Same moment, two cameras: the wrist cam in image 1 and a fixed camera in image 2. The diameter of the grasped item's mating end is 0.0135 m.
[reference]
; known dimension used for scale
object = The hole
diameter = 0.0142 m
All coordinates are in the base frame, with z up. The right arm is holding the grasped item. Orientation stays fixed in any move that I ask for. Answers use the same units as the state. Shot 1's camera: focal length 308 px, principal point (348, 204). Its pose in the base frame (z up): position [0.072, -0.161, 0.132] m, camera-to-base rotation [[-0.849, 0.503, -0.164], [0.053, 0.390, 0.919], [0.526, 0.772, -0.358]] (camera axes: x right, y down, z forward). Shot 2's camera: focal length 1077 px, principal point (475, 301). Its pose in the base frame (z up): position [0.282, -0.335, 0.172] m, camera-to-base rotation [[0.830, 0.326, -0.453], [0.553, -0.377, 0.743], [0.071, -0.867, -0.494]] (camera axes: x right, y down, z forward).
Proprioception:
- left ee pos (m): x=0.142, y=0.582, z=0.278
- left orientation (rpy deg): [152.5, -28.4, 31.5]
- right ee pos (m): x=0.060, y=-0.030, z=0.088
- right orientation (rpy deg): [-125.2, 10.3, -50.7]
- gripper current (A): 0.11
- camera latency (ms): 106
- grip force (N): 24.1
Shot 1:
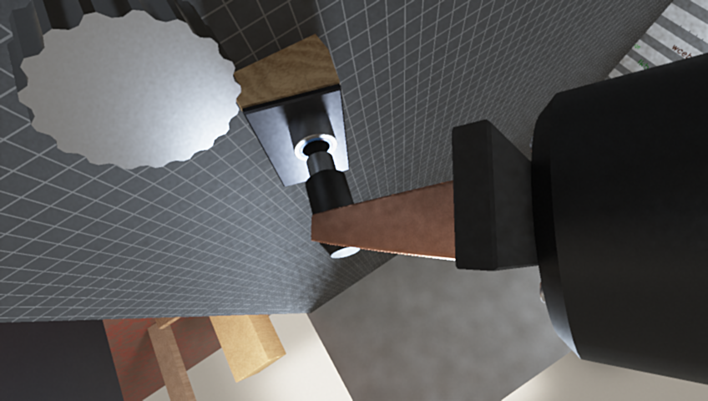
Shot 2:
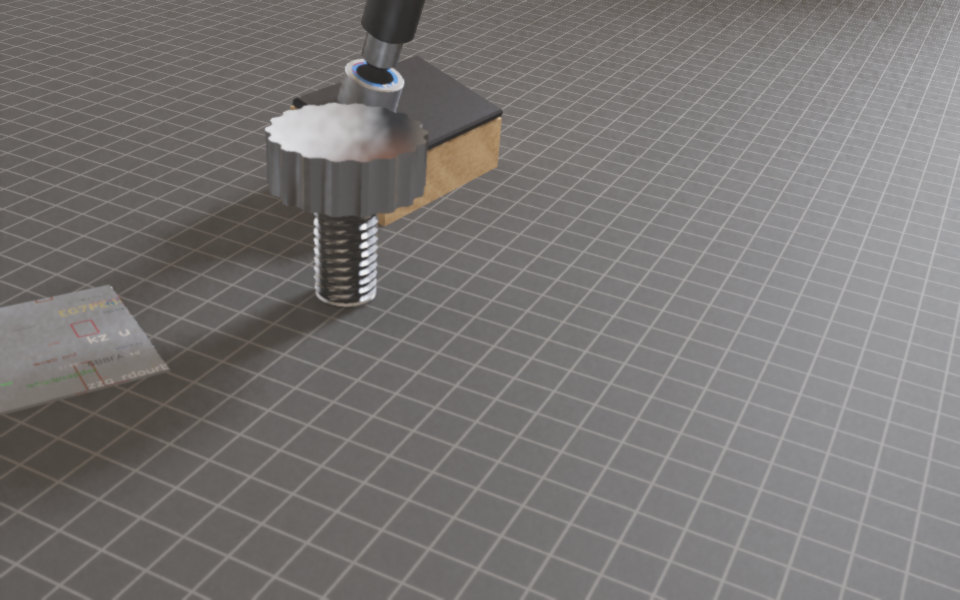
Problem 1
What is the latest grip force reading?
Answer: 24.1 N
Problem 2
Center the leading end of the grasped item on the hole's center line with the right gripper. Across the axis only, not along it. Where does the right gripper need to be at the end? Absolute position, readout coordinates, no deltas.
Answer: x=0.060, y=-0.030, z=0.088
